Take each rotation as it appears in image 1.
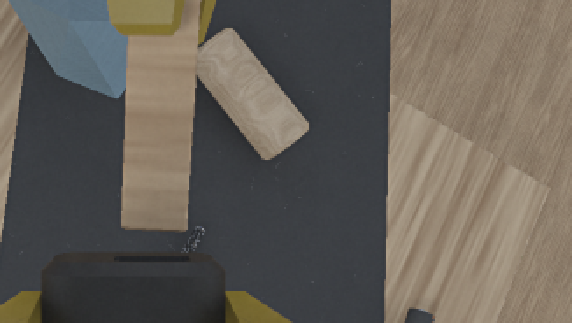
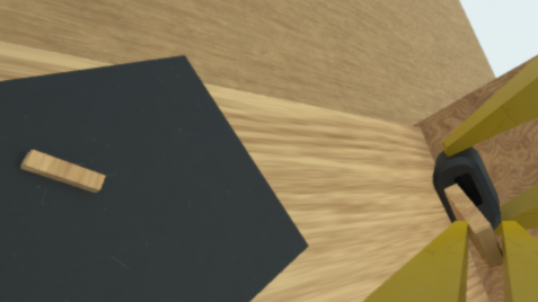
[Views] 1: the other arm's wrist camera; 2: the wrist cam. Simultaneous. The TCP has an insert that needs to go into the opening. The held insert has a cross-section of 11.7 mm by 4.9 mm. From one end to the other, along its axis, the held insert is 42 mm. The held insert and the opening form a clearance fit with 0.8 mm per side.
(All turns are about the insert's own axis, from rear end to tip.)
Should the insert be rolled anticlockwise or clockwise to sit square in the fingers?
Clockwise
